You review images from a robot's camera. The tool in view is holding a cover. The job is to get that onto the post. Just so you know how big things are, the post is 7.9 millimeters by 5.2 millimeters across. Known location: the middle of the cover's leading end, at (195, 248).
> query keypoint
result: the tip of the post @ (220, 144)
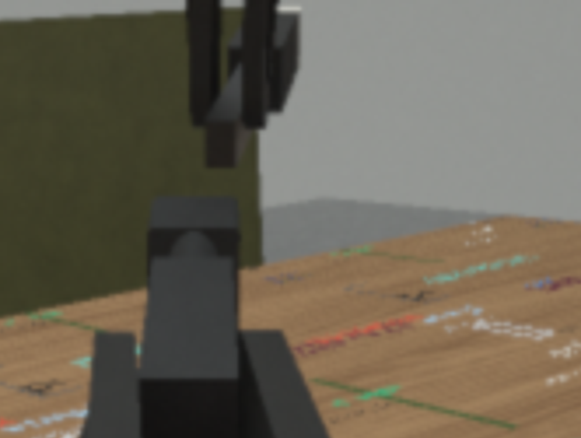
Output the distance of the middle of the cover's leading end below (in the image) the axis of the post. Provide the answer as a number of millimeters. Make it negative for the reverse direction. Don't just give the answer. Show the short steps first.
Leading end at (195, 248), post at (220, 144)
Gap along the axis ≈ 61.9 mm
Pushed straight on, it lands at (243, 143)
Its miss has a component of 1.5 px up in the image
Scale that way ≈ 6.0 px/mm
Offset = 1.5 / 6.0 = 0.2 mm
Answer: -0.2
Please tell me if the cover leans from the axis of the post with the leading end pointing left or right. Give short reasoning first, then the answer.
Leading end at (195, 248)
50 mm back along its center line: (189, 401)
If it were straight, that would be at (124, 402)
The difference has a component of 64.5 px right
At about 10.98 px/mm, that's 64.5 / 10.98 = 5.9 mm
Its rear end leans asin(5.9 / 50) = 7° that way, so its leading end points left
Answer: Left
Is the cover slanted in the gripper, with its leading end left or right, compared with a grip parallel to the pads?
Right
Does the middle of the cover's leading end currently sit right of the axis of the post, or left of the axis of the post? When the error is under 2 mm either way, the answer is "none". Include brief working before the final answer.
Leading end at (195, 248), post at (220, 144)
Gap along the axis ≈ 61.9 mm
Pushed straight on, it lands at (243, 143)
Its miss has a component of 22.8 px right
Scale that way ≈ 6.09 px/mm
Offset = 22.8 / 6.09 = 3.7 mm
Answer: Right
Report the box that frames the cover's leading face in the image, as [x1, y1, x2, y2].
[152, 196, 238, 299]
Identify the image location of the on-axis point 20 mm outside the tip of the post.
(205, 171)
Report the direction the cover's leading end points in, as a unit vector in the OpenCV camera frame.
[0.04, -0.28, 0.96]
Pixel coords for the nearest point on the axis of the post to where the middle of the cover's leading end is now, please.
(164, 249)
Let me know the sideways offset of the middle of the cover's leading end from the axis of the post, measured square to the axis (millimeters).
3.8 mm
